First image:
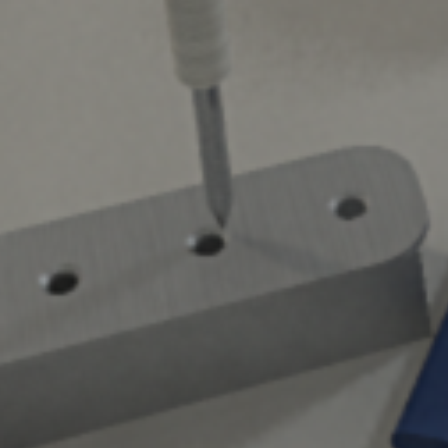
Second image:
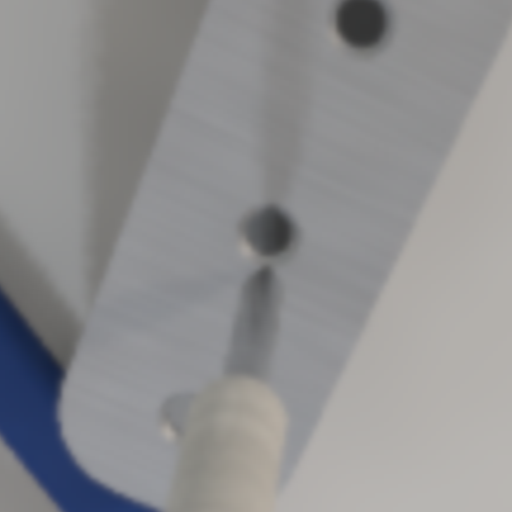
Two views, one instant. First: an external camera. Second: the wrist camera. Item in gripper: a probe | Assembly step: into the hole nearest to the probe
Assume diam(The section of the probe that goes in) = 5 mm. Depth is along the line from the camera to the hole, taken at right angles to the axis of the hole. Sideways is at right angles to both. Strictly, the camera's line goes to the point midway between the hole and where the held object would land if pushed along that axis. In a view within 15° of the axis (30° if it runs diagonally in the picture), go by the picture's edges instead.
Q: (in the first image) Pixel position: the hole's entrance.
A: (208, 241)
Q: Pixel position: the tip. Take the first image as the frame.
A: (223, 227)
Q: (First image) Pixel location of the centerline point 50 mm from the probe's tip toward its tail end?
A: (196, 16)
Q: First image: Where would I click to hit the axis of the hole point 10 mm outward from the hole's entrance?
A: (199, 202)
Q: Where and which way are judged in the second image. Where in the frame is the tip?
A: (268, 267)
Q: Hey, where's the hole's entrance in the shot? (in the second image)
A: (268, 235)
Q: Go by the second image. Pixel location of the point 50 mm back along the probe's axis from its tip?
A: (226, 480)
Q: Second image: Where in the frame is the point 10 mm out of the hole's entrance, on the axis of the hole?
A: (264, 265)
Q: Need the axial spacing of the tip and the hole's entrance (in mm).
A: 1.1 mm
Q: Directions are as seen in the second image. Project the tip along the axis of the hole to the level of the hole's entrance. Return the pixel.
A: (268, 264)
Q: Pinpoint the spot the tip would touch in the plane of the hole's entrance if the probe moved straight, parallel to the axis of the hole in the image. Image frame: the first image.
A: (224, 231)
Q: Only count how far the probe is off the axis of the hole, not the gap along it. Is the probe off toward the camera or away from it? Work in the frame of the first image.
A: away
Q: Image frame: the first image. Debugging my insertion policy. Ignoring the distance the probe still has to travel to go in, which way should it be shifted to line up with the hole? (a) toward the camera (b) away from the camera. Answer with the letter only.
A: a
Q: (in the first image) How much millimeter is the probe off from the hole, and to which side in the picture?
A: 3.1 mm to the right
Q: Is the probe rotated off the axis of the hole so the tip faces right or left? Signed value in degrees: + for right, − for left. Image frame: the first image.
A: -3
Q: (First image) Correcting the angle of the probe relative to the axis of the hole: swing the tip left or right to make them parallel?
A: right
